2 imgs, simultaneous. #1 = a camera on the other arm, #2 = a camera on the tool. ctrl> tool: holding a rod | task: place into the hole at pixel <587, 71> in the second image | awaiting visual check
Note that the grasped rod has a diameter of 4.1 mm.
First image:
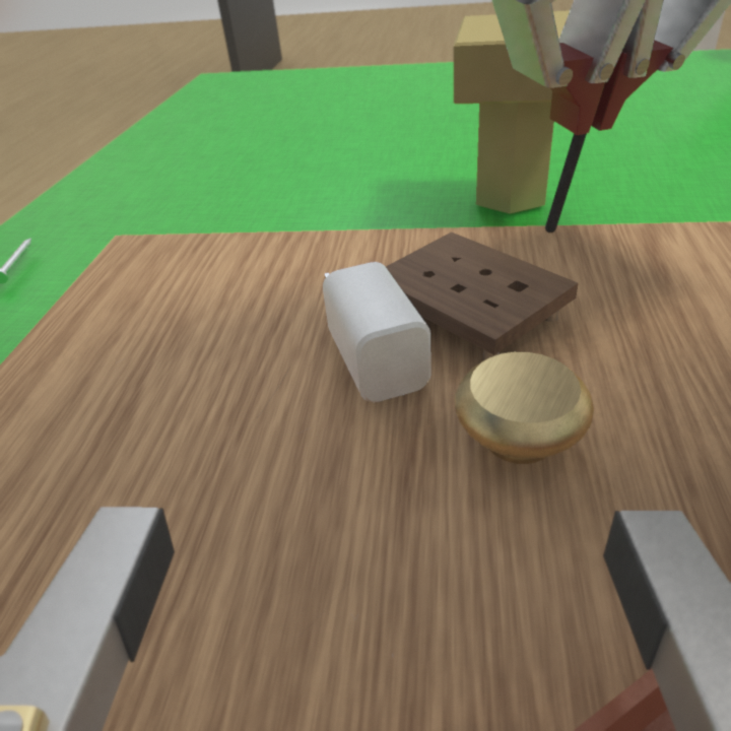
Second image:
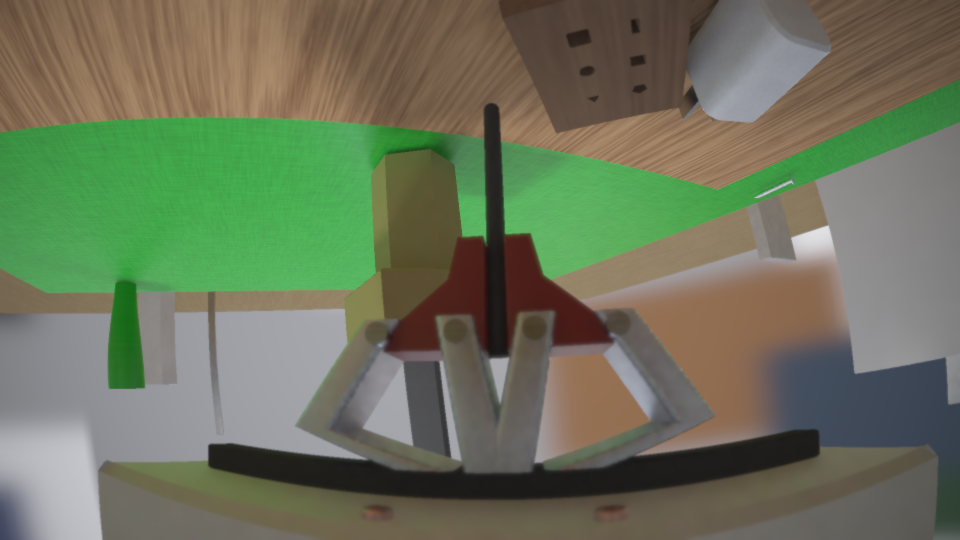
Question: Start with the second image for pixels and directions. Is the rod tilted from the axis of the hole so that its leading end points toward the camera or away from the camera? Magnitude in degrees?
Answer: Away, 9°
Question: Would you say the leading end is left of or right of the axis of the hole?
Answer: Left
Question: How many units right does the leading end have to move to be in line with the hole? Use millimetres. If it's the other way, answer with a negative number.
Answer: 26.6
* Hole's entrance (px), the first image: (485, 272)
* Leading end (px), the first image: (549, 232)
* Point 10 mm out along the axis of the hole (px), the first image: (486, 247)
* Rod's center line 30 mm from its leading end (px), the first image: (574, 153)
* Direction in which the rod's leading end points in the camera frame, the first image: [-0.06, 0.72, 0.70]
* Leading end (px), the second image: (491, 104)
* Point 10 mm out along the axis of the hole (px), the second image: (596, 100)
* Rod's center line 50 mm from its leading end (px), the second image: (497, 293)
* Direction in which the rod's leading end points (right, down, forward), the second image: [-0.02, -0.95, 0.32]
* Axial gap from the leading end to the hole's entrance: 7.8 mm
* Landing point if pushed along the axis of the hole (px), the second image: (487, 81)
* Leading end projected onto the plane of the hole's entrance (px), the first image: (547, 251)
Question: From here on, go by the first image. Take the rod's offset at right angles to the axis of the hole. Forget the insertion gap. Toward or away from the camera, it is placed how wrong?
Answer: Too far away from the camera
